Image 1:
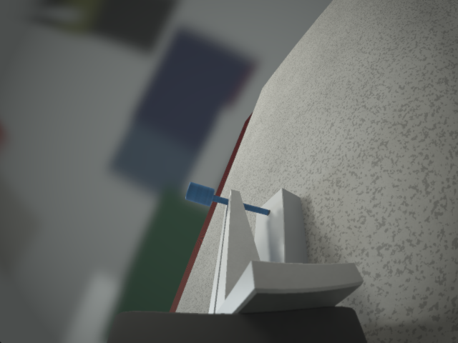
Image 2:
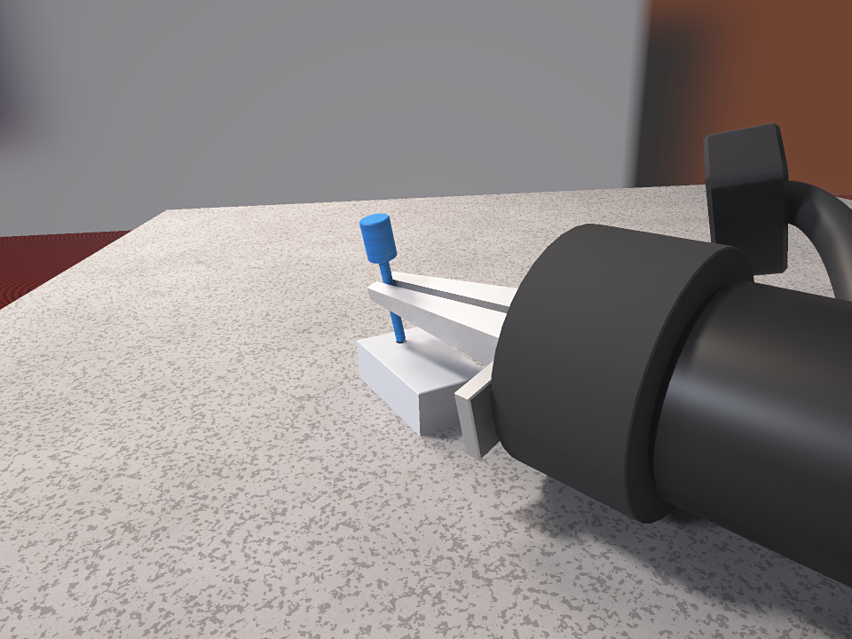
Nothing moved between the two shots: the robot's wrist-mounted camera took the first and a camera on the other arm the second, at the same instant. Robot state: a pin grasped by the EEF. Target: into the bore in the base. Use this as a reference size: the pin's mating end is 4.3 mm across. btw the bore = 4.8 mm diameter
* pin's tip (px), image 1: (267, 212)
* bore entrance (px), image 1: (268, 212)
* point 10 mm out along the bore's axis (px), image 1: (256, 207)
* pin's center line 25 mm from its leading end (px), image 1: (234, 203)
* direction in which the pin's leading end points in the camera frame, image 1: [0.95, 0.29, 0.12]
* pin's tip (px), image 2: (401, 340)
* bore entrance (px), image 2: (401, 341)
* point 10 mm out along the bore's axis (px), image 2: (400, 320)
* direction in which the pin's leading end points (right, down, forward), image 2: [0.17, 0.87, 0.47]
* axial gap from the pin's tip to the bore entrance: 0 mm
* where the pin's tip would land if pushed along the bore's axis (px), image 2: (401, 341)
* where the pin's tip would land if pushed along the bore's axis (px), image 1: (268, 212)

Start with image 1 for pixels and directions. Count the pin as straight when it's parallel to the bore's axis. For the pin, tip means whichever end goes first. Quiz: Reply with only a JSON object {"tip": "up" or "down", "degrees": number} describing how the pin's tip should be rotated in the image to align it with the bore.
{"tip": "down", "degrees": 9.7}

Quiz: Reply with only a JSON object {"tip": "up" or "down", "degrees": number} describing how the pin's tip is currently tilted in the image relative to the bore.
{"tip": "up", "degrees": 9.7}

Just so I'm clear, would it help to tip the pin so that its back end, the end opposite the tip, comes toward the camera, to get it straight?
Yes

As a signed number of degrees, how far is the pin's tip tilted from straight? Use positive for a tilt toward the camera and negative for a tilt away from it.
+5.8°
